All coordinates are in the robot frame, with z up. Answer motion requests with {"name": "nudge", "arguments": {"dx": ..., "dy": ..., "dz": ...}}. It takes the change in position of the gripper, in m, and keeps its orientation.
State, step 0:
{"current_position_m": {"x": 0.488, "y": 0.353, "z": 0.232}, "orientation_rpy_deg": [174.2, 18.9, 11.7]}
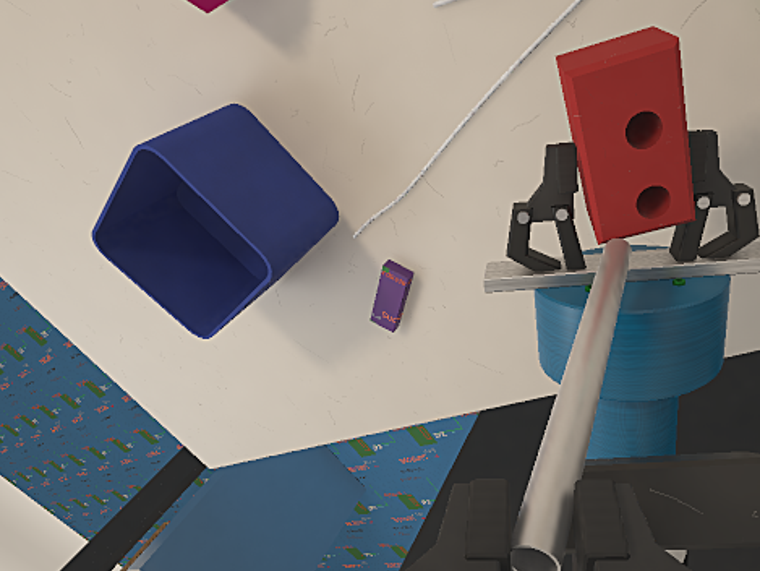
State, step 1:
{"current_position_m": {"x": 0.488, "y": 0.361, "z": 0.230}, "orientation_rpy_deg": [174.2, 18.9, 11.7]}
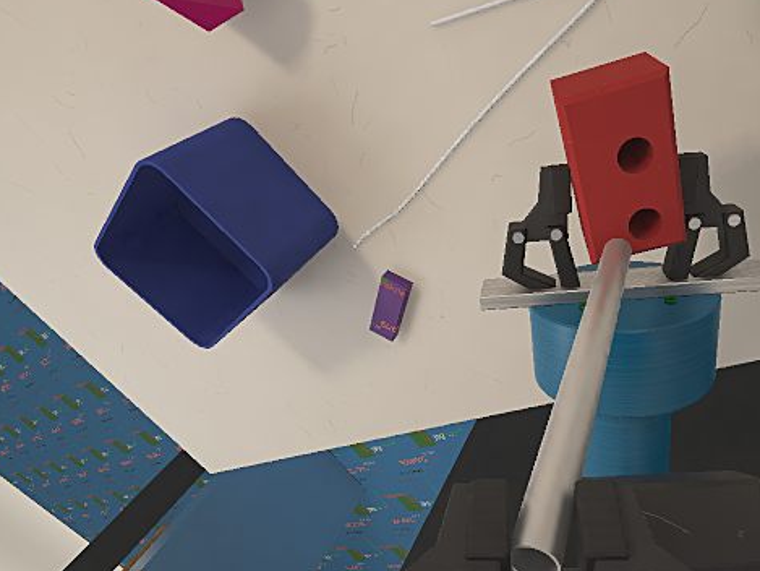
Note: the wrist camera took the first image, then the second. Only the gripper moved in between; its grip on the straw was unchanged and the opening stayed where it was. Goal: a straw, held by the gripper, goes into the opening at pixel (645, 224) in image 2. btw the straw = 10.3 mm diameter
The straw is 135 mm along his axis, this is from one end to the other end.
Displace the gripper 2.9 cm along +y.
{"name": "nudge", "arguments": {"dx": 0.000, "dy": 0.029, "dz": 0.000}}

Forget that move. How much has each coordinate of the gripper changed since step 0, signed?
{"x": 0.000, "y": 0.008, "z": -0.002}
